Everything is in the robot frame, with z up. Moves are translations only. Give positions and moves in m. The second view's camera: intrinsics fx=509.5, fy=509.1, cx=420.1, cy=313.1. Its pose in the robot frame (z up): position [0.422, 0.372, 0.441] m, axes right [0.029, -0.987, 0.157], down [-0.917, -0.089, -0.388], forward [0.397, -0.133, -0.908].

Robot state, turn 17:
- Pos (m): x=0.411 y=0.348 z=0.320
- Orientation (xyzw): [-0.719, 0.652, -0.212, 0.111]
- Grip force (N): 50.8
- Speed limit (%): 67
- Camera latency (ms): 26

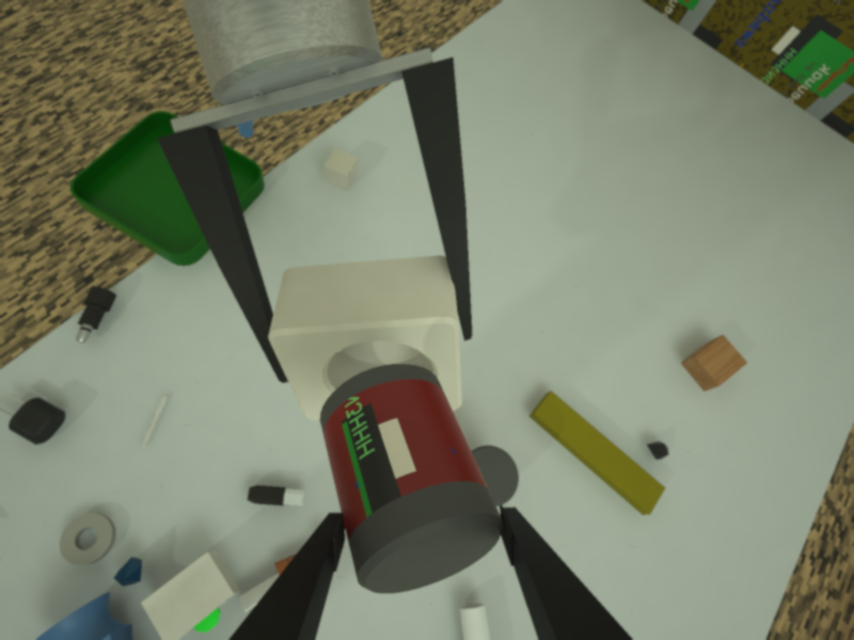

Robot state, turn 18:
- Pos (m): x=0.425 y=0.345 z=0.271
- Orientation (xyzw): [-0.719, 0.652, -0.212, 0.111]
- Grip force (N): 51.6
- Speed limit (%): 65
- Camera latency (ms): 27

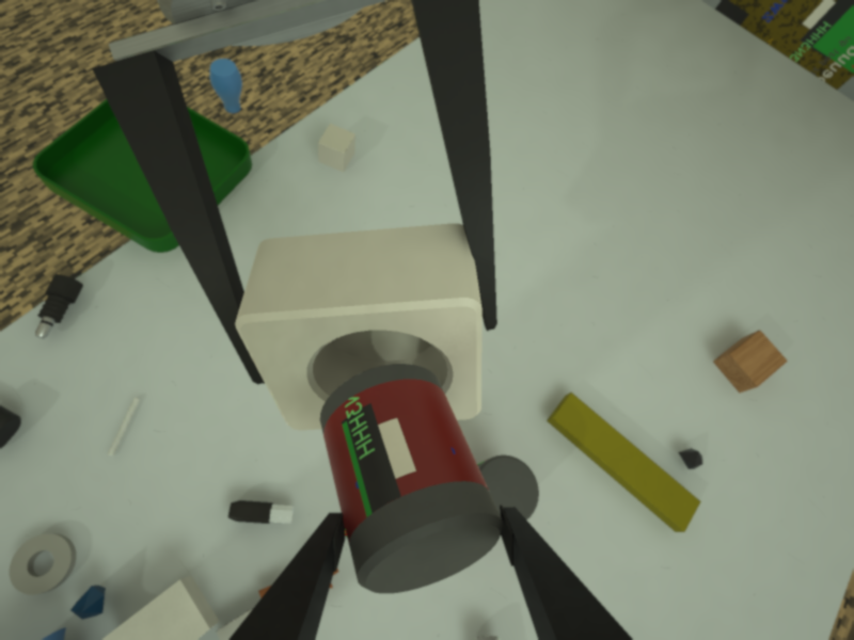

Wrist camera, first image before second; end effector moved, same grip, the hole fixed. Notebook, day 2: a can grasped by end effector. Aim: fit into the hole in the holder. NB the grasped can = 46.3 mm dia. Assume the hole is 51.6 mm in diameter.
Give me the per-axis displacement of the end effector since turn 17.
x=0.014 y=-0.003 z=-0.049

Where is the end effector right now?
x=0.425 y=0.345 z=0.271

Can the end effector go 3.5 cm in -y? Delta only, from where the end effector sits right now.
x=0.000 y=-0.035 z=0.000

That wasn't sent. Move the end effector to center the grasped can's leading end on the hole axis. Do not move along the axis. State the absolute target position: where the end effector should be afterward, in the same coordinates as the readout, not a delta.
x=0.426 y=0.346 z=0.273

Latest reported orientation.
[-0.719, 0.652, -0.212, 0.111]
